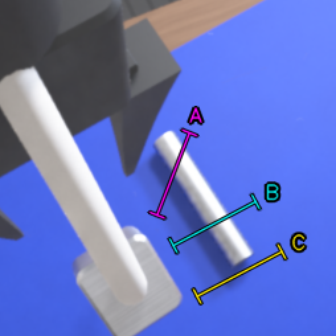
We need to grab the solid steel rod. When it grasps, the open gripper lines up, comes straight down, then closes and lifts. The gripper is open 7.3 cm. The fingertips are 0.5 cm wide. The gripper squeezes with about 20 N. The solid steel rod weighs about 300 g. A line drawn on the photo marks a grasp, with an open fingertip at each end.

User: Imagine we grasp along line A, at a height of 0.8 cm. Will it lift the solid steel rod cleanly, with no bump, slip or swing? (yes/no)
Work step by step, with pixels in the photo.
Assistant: Open fingertips: [157, 215] and [189, 132]
Way in: clear.
The fingers overlap it by 1.3 cm from their tips.
Width at the pads: 2.7 cm
Once gripped, the pads press on it about 25° from head-on.
Weight: about 300 g
Center of mass: [202, 198], 3.6 cm horizontally from the middle of where it's gripped
That's more twist than the pads can resist.
Answer: no
